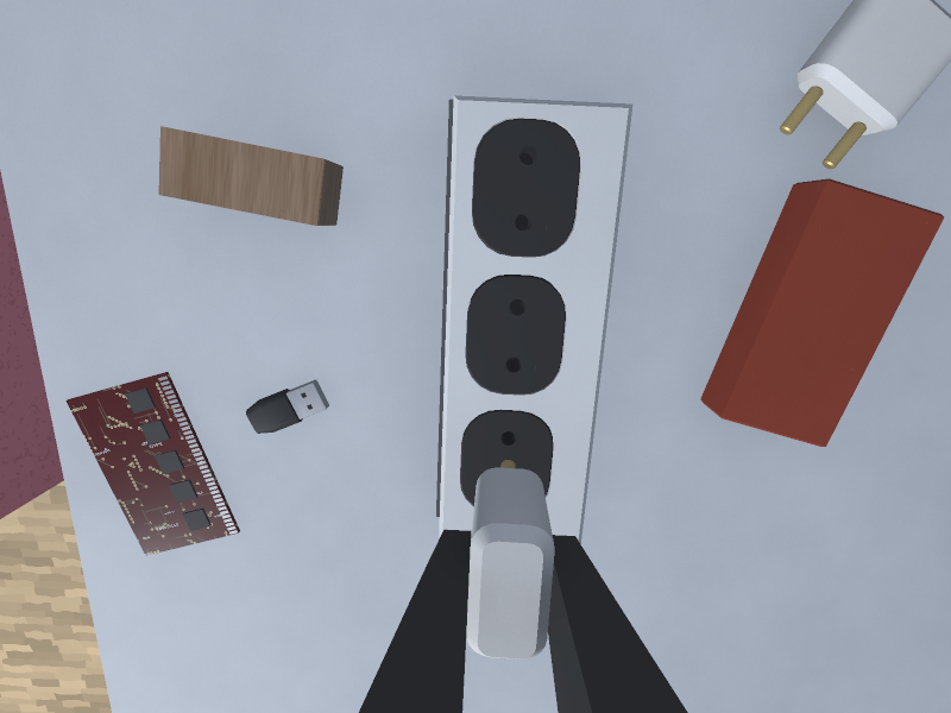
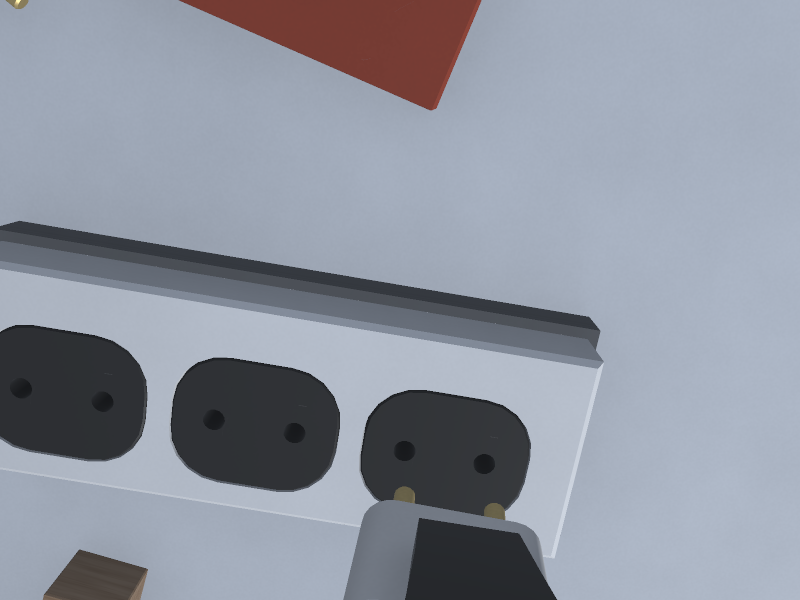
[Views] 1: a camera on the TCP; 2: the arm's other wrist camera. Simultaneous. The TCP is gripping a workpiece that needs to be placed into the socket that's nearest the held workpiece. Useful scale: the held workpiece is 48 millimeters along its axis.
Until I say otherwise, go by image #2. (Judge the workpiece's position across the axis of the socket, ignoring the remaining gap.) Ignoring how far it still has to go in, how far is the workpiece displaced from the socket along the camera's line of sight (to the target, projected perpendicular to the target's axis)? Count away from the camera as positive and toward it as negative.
+0.9 mm
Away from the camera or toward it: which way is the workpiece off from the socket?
away
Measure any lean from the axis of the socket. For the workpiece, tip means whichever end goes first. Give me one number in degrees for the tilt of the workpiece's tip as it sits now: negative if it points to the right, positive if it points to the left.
-3.1°
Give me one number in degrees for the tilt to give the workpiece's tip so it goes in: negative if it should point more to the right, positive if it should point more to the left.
+3.1°
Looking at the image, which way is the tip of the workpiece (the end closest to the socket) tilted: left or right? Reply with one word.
right
